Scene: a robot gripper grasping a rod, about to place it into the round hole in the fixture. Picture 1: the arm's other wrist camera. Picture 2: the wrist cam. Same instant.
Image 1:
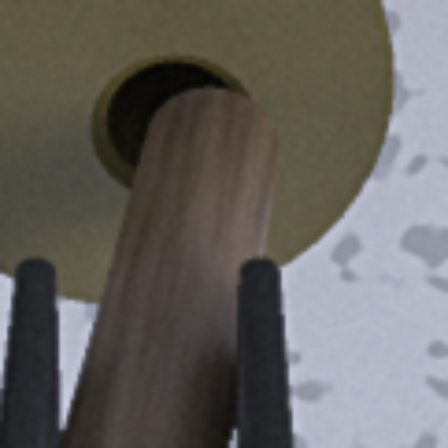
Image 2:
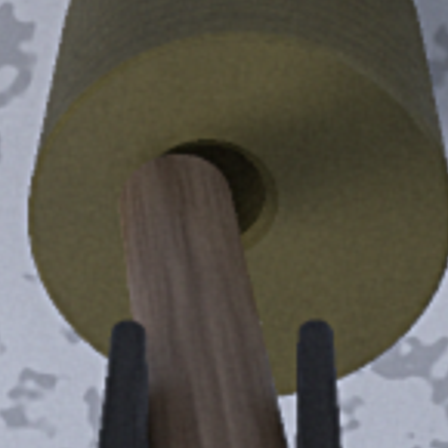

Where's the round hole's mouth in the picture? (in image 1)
x=174, y=129
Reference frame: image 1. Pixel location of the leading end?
x=214, y=141
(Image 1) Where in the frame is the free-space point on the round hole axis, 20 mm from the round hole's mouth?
x=174, y=238
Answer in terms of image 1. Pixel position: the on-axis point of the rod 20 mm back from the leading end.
x=190, y=248
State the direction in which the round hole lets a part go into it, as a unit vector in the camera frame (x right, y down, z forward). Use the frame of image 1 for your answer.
[0.00, -0.47, 0.88]
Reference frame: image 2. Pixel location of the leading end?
x=174, y=197
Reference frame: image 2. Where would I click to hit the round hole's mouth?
x=208, y=201
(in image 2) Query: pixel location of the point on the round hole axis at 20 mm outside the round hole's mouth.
x=205, y=296
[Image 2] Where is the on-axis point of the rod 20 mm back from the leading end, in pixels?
x=191, y=294
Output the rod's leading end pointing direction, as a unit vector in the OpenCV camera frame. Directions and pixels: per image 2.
[-0.12, -0.50, 0.86]
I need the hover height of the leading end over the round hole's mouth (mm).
1
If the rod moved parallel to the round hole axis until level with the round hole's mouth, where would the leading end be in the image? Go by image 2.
x=174, y=194
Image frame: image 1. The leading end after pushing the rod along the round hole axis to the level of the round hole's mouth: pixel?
x=214, y=137
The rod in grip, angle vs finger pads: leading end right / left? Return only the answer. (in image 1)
right
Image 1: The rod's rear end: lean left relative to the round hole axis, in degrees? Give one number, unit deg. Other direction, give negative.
7
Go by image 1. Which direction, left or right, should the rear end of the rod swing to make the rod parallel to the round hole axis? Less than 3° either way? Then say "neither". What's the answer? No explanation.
right
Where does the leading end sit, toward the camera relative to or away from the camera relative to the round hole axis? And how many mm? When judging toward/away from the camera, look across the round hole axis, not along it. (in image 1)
1 mm away
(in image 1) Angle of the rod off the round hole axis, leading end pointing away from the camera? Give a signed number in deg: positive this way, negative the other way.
1
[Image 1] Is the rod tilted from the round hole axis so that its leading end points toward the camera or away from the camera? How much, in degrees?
1° away
